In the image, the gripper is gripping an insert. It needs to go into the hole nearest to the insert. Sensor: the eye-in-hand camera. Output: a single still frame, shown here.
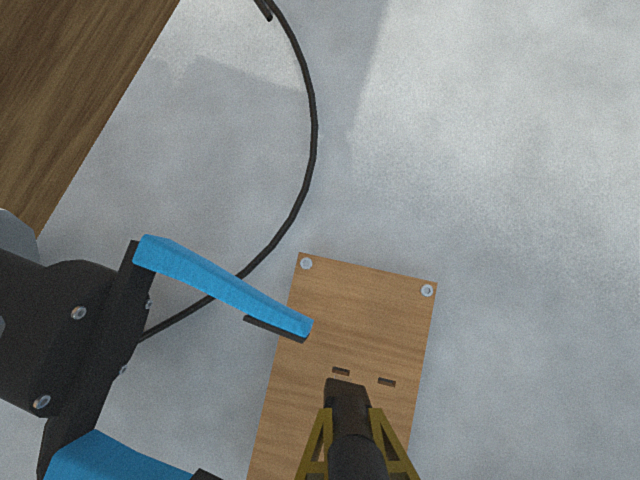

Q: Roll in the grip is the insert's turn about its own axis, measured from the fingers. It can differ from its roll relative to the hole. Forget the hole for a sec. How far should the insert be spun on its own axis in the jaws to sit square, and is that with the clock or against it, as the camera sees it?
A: 13 degrees against the clock
